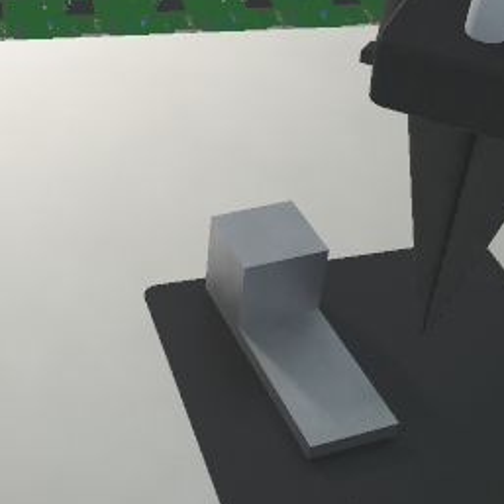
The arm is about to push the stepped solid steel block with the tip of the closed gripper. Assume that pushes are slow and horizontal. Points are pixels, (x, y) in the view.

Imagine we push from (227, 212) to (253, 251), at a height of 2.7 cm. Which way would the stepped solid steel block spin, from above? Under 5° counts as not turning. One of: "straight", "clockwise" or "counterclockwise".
straight

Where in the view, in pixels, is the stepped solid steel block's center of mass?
(276, 296)

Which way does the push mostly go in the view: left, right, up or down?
down
